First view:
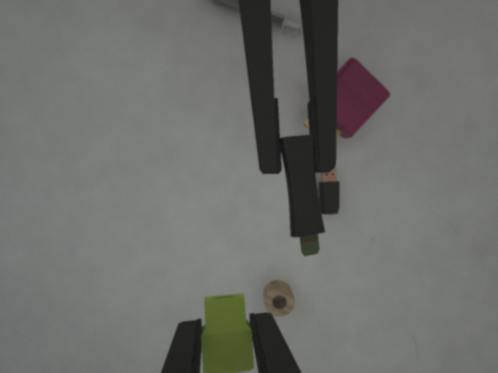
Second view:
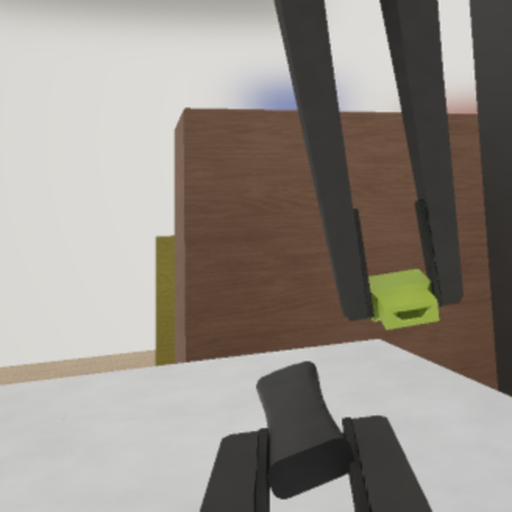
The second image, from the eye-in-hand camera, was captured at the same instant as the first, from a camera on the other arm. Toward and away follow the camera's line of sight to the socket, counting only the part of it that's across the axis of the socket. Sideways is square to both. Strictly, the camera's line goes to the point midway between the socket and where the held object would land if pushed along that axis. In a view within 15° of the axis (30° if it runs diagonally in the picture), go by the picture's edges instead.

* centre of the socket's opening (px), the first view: (224, 296)
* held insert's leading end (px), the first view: (310, 254)
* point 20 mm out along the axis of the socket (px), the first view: (220, 238)
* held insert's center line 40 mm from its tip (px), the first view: (297, 147)
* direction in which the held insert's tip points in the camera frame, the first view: [0.12, 0.99, 0.00]
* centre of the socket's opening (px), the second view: (411, 314)
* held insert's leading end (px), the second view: (284, 369)
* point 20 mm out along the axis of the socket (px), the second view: (435, 347)
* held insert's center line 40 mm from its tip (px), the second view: (308, 455)
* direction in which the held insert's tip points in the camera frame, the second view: [-0.21, 0.04, 0.98]
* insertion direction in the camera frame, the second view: [-0.16, -0.06, 0.99]
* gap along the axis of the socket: 11 mm
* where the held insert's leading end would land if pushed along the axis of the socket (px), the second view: (282, 349)
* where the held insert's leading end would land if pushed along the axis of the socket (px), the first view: (313, 285)

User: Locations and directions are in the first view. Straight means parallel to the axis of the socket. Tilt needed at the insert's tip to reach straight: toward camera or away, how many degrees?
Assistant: Toward, 6°

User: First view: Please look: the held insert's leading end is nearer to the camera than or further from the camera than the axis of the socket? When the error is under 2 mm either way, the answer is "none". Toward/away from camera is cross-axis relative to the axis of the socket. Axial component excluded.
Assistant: further

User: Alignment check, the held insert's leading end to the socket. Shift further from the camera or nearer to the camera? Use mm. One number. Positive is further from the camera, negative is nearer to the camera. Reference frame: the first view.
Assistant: -8

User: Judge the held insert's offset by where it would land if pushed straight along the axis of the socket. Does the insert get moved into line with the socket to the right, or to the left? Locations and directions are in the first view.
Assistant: left

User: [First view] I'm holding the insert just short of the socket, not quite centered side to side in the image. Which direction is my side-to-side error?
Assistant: Rightward.

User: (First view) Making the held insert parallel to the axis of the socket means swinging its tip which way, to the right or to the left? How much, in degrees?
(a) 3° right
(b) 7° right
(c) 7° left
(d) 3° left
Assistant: d

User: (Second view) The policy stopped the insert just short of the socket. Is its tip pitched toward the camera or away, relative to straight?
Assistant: Its tip is pitched away from the camera.

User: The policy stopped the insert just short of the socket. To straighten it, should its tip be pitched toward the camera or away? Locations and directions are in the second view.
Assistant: Its tip should be pitched toward the camera.
